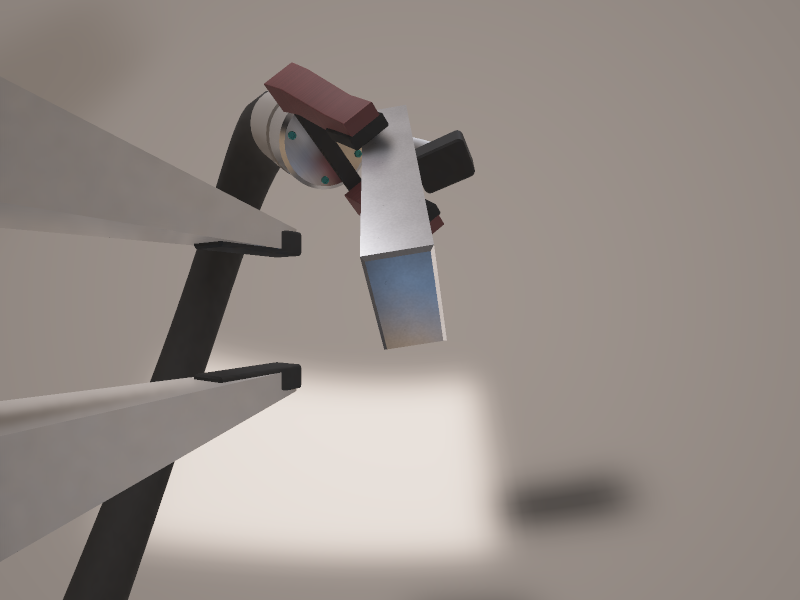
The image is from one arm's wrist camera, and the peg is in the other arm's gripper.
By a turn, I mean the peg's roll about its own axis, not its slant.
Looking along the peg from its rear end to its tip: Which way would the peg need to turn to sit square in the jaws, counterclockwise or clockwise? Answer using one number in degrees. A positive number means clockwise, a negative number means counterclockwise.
21
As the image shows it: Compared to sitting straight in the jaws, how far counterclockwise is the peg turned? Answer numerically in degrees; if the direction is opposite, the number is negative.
-21
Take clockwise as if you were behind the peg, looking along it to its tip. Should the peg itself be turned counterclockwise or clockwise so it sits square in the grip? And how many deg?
21° clockwise
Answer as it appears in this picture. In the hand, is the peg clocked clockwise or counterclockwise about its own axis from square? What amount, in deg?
21° clockwise
